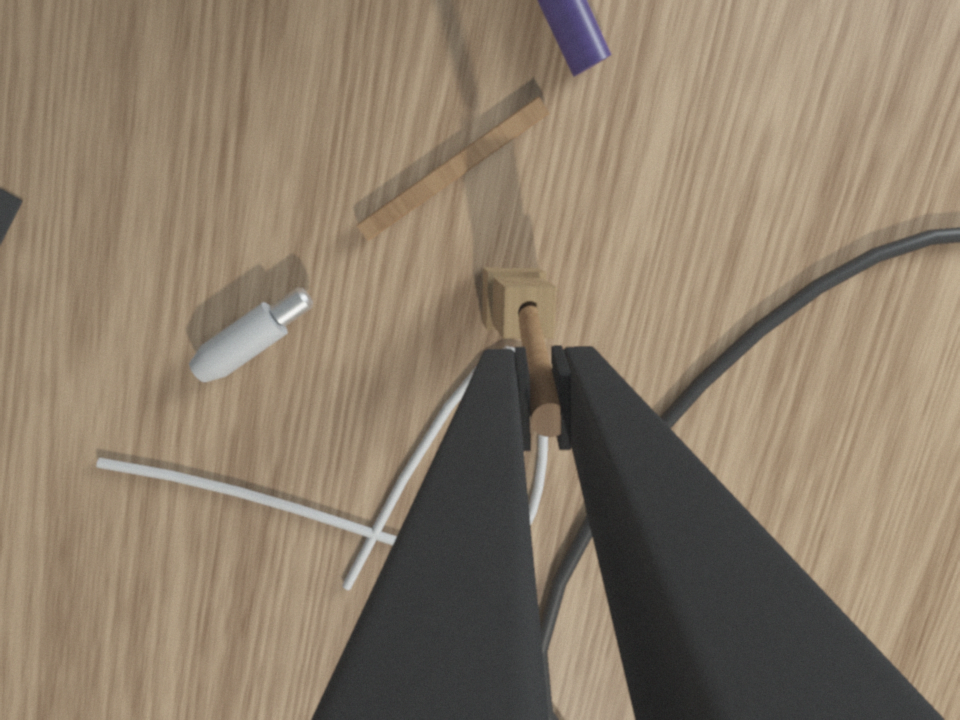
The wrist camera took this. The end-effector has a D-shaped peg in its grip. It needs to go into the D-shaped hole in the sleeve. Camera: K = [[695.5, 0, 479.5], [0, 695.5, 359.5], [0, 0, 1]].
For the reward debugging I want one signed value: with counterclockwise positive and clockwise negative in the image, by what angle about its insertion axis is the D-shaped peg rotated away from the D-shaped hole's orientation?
3.9°
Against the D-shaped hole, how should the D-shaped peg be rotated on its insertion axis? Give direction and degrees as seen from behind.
Clockwise 3.9°
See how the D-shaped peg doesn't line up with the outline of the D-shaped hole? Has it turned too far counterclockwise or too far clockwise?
counterclockwise
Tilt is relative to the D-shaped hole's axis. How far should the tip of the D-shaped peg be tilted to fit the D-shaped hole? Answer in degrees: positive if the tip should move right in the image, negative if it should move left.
-6.9°
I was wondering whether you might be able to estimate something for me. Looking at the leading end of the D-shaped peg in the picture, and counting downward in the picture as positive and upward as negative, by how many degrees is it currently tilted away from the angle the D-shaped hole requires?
-5.9°
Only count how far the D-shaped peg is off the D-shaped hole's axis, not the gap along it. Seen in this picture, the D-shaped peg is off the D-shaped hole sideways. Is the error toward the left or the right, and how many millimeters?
Toward the left, 1.5 mm
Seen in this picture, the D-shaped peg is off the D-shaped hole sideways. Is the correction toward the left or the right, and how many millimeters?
Toward the right, 1.5 mm
